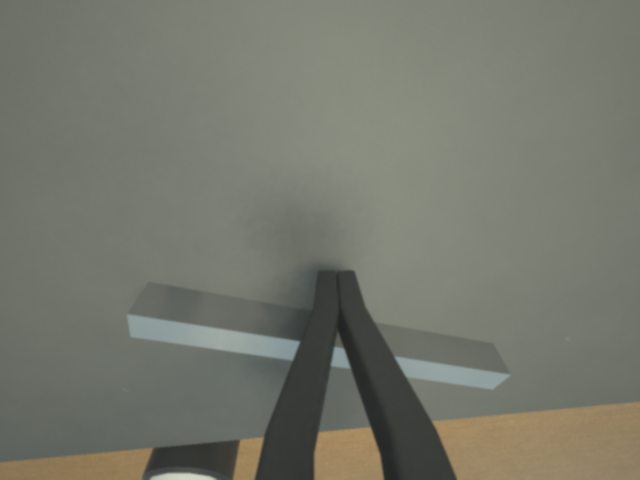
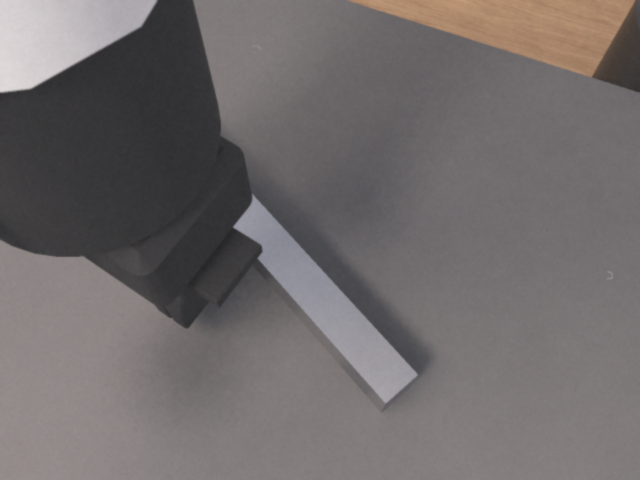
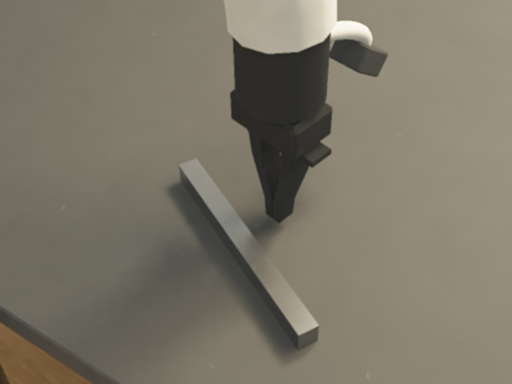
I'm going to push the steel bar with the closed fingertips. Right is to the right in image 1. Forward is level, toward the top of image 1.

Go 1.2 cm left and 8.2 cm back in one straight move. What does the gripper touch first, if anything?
The steel bar
